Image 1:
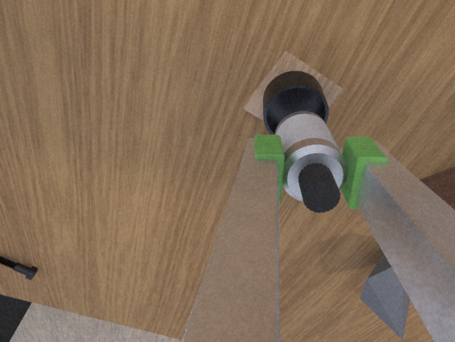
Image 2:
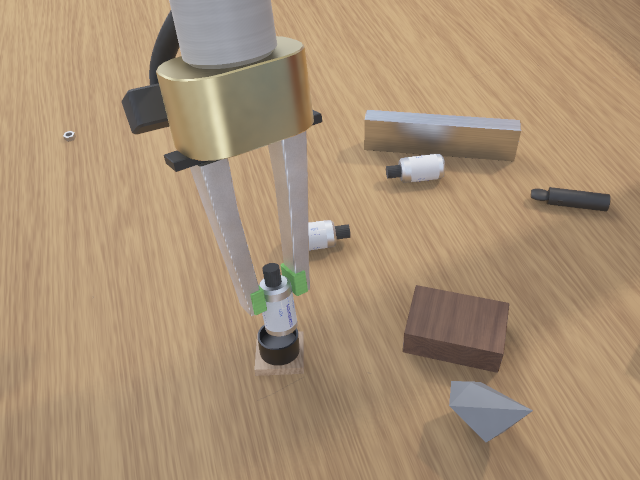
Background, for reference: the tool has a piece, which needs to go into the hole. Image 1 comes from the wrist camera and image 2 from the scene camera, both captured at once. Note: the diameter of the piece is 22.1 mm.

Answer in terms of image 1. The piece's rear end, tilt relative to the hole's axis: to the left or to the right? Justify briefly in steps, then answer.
Leading end at x=300, y=134
30 mm back along its center line: x=311, y=166
If it were straight, that would be at x=308, y=177
The difference has a component of 4.4 px to the right
At about 2.91 px/mm, that's 4.4 / 2.91 = 1.5 mm
Its rear end leans asin(1.5 / 30) = 3° that way, so its leading end points to the left
=> Right
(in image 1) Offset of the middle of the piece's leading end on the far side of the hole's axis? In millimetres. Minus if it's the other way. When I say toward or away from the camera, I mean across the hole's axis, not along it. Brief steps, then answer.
Image 1: leading end at x=300, y=134, hole at x=295, y=115
Image 2: leading end at x=281, y=328, hole at x=277, y=334
Let g be the gap along the axis, d the offset away from image 1's camera, and s the offset to the right in image 1
s ≈ 0.5 mm
In image 1 it looks 8.2 mm out along the axis: 0.47 g + 0.88 d = 8.2
In image 2 it looks 3.9 mm out along the axis: 0.69 g - 0.55 d + 0.47 s = 3.9
Solving: g = 8.9 mm, d = 4.5 mm
=> 4.5
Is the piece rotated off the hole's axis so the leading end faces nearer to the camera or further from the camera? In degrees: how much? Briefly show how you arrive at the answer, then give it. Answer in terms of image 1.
Leading end at x=300, y=134
30 mm back along its center line: x=311, y=166
If it were straight, that would be at x=308, y=177
The difference has a component of 9.5 px nearer to the camera
At about 2.24 px/mm, that's 9.5 / 2.24 = 4.2 mm
Its rear end leans asin(4.2 / 30) = 8° that way, so its leading end points further from the camera
=> Further, 8°
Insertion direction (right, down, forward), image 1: [0.07, -0.60, 0.80]
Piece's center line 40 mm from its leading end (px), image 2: x=273, y=280
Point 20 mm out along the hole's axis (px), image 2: x=275, y=314
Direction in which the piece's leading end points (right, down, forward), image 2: [0.11, 0.85, 0.51]
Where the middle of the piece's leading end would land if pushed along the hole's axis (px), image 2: x=282, y=337
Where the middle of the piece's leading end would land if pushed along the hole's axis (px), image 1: x=298, y=124
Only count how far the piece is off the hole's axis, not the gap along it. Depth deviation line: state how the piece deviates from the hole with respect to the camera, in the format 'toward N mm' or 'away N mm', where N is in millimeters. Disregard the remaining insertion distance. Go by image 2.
toward 3.1 mm
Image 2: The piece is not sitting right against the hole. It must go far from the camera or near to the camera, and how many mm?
Far from the camera, by 3.1 mm.
